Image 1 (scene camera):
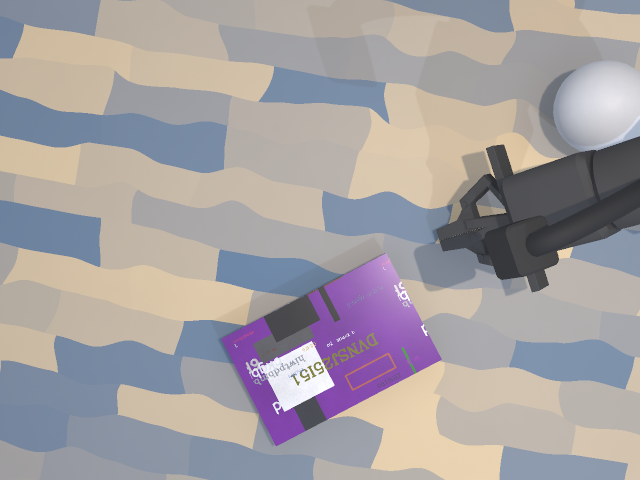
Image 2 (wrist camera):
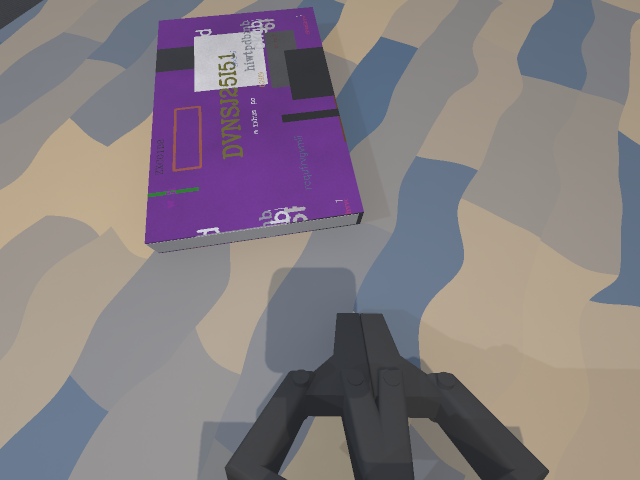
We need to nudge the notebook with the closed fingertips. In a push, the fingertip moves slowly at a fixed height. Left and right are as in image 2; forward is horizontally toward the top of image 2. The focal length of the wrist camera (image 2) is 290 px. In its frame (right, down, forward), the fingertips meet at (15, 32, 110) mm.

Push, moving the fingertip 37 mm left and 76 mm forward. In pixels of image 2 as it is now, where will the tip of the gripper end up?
(273, 157)

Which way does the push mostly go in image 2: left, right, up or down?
up

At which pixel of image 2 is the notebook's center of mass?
(248, 110)

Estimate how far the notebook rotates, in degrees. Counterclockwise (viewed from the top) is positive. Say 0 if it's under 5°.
0
